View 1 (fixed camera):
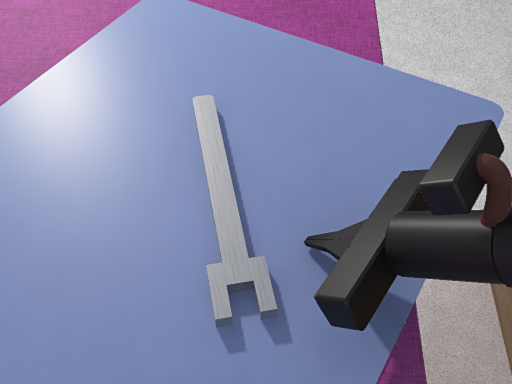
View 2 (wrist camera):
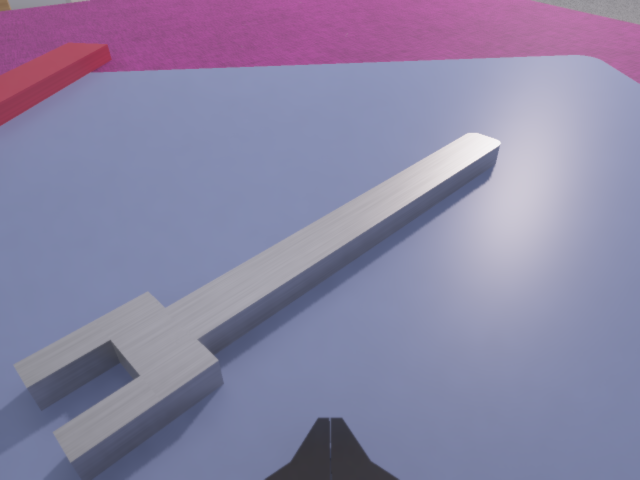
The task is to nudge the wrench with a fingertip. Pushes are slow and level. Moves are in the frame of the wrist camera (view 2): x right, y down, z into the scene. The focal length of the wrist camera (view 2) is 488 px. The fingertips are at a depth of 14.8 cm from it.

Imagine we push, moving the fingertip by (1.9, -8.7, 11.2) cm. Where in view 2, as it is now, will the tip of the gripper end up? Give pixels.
(361, 181)

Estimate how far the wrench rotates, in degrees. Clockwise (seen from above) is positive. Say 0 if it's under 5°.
-15

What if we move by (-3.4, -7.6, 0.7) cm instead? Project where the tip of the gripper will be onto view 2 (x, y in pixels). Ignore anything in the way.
(224, 174)

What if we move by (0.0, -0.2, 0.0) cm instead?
(330, 417)

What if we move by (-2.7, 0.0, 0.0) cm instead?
(242, 422)
